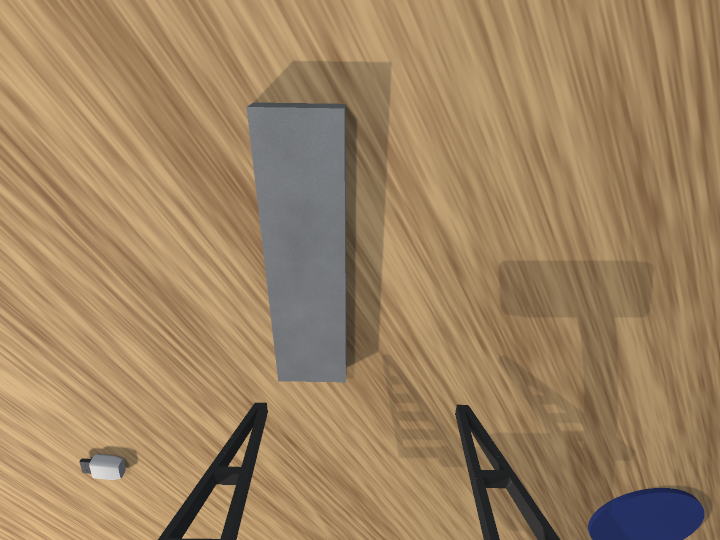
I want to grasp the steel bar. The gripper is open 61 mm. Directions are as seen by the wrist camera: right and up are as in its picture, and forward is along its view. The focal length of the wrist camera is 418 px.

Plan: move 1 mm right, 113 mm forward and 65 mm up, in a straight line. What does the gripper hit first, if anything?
The steel bar

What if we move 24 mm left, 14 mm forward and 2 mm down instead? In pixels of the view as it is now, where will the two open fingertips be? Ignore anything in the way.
(208, 400) and (379, 402)

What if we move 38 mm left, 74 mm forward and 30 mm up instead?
(225, 298) and (346, 299)

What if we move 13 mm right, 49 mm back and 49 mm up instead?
(275, 247) and (571, 249)
